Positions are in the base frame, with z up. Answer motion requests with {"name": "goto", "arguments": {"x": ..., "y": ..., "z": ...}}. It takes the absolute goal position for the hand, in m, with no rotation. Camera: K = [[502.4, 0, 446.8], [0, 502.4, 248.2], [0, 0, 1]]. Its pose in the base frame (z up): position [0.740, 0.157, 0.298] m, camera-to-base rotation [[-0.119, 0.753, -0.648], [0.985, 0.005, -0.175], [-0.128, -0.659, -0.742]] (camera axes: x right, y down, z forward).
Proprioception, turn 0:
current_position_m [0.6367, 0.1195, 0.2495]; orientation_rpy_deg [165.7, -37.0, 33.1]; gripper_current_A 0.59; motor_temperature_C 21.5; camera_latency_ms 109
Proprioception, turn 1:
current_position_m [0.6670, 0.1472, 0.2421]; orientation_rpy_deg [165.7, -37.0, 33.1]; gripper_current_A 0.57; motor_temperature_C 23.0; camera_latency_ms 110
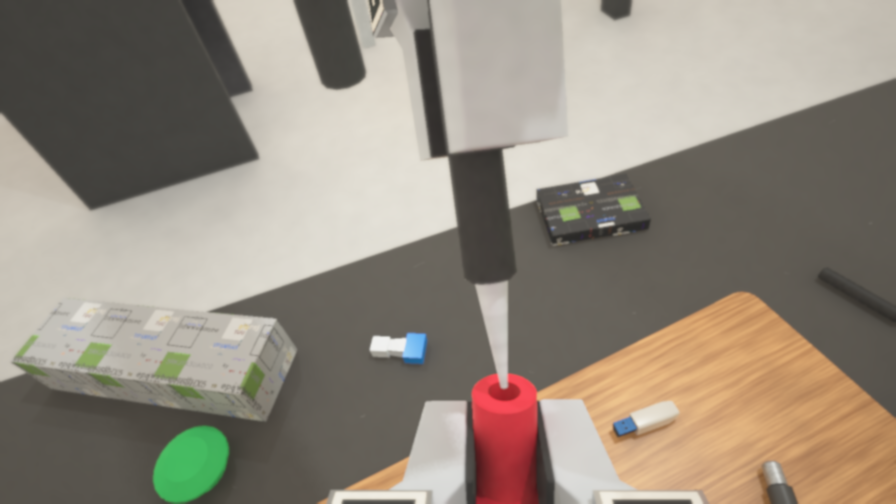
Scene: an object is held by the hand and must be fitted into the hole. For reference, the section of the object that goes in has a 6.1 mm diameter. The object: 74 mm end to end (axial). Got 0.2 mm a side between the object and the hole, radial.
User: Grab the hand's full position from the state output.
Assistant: [0.6670, 0.1472, 0.2421]
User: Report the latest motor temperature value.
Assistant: 23.0 C
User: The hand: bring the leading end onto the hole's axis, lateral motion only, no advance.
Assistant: {"name": "goto", "arguments": {"x": 0.6647, "y": 0.1470, "z": 0.2409}}
